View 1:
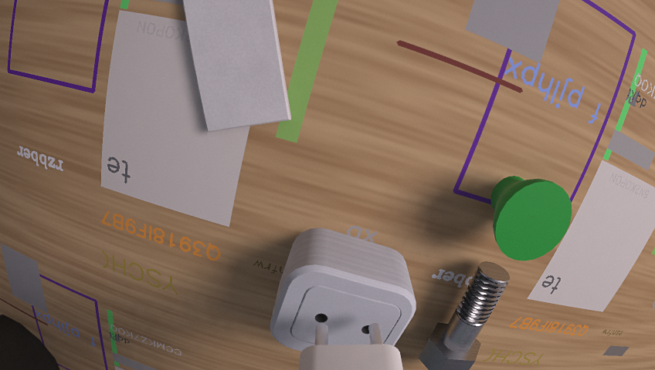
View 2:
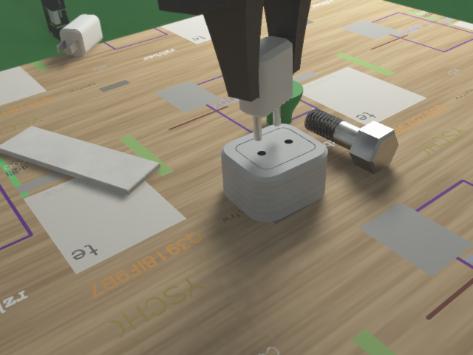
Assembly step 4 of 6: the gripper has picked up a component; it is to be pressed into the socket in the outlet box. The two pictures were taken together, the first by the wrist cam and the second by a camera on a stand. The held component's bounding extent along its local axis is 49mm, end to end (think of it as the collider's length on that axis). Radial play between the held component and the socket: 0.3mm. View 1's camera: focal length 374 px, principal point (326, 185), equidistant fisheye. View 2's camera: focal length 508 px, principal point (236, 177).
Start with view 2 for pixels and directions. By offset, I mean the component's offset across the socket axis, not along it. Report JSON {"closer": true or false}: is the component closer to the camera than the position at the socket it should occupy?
{"closer": false}

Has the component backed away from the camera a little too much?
Yes

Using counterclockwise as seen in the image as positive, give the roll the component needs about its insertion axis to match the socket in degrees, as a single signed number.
-19

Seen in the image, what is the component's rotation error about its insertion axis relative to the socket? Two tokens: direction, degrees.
anticlockwise 19

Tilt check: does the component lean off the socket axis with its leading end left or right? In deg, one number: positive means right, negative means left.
+1

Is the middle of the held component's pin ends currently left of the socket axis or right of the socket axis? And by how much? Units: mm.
left, 4.2 mm

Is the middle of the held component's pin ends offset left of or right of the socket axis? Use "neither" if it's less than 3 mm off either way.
left

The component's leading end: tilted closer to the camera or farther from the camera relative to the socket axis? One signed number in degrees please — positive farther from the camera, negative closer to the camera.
-2

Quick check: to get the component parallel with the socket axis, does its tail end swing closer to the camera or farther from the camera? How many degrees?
closer, 2°
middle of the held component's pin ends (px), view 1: (348, 326)
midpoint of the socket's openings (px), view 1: (344, 324)
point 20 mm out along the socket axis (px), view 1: (345, 362)
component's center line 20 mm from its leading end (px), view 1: (350, 367)
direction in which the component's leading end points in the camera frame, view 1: [0.02, -0.35, 0.94]
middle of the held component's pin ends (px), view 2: (267, 132)
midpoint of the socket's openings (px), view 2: (275, 147)
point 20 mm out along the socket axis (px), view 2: (275, 115)
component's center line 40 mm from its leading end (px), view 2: (265, 62)
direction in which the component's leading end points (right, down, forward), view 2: [0.07, 0.83, 0.55]
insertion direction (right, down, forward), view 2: [0.05, 0.81, 0.58]
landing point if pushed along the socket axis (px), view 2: (267, 143)
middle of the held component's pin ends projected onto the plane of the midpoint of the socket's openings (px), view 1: (348, 313)
